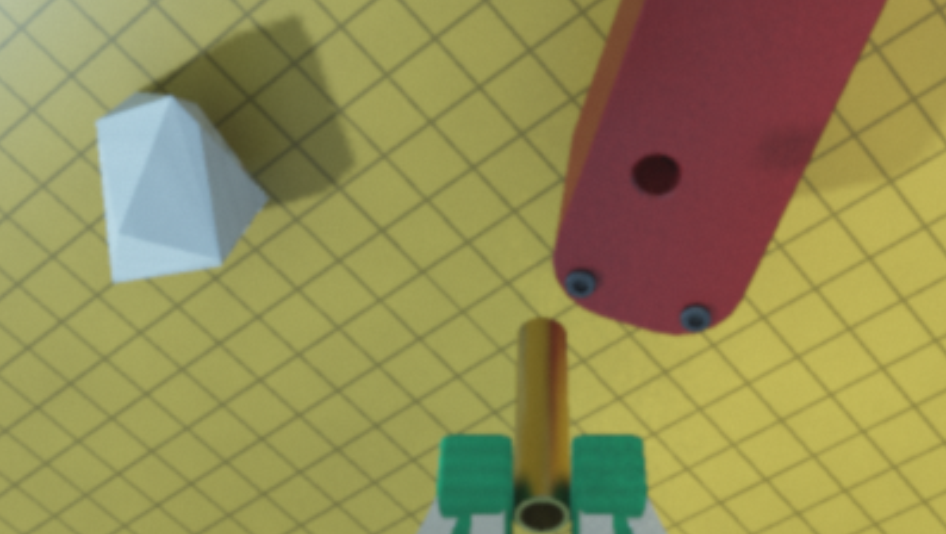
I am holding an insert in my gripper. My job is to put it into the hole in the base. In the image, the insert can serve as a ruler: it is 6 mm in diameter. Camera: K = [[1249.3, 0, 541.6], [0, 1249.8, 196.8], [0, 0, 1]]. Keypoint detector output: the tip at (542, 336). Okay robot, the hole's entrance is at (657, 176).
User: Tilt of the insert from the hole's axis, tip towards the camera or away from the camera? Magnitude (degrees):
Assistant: Towards, 4°
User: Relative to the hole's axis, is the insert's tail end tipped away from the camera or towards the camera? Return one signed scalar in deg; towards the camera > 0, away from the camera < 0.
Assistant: -4
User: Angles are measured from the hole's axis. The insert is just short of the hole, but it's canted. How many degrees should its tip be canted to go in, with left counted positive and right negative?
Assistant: -6°
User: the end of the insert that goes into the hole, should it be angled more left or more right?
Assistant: right
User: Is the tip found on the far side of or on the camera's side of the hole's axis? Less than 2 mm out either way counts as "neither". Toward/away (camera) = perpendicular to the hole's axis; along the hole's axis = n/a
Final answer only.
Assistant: Far side
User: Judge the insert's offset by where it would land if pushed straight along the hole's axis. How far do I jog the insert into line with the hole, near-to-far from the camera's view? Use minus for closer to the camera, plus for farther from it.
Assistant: -5.7 mm
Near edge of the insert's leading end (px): (543, 317)
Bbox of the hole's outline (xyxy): [633, 155, 681, 197]
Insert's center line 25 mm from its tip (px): (542, 497)
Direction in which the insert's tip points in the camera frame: [0.00, -0.58, 0.81]
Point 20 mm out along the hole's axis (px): (654, 257)
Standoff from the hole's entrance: 30.7 mm
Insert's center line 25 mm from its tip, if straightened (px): (518, 484)
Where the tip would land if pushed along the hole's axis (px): (563, 202)
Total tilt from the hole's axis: 7°
